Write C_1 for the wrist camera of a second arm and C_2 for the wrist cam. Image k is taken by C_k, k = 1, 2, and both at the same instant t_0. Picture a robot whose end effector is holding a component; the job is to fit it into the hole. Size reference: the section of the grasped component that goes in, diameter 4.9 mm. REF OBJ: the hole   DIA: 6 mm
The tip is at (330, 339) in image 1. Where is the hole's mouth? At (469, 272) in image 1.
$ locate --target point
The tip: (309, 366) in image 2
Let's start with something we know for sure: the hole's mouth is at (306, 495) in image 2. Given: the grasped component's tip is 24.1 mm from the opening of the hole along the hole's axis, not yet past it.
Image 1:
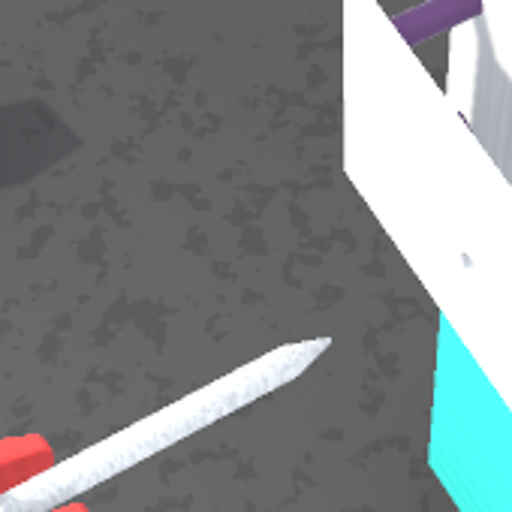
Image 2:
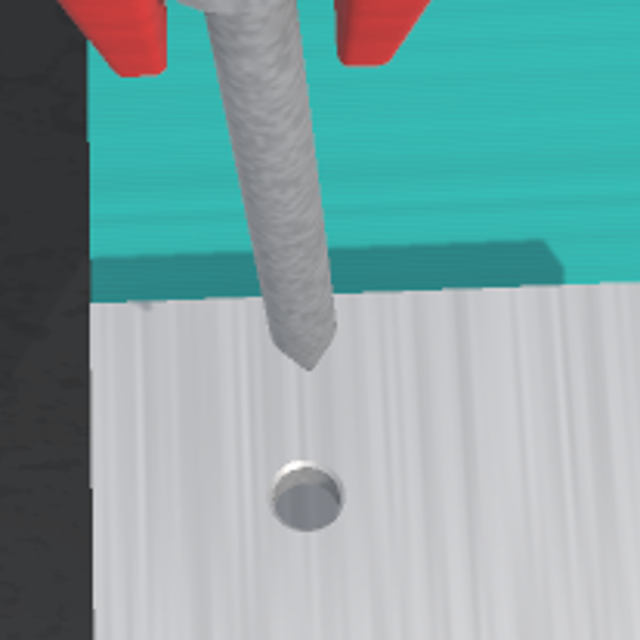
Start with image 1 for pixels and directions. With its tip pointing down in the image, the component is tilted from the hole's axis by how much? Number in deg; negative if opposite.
-1

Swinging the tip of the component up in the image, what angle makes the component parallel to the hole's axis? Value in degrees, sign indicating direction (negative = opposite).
-1

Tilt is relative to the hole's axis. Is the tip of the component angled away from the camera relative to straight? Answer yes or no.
yes

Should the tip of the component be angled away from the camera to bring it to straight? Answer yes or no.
no

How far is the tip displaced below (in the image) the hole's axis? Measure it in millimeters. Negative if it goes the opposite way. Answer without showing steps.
-0.3

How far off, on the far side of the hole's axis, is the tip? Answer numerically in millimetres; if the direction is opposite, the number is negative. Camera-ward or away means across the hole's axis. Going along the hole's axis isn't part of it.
-0.7

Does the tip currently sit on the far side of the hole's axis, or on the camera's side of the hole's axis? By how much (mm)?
0.7 mm to the camera's side
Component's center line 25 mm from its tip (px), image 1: (186, 416)
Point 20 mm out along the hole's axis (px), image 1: (354, 329)
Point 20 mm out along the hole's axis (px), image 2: (308, 384)
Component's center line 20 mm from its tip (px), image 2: (289, 246)
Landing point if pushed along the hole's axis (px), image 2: (306, 503)
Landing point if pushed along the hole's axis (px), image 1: (470, 269)

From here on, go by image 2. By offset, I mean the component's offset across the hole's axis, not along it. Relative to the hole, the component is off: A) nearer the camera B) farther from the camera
A

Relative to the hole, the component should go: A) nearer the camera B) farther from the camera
B
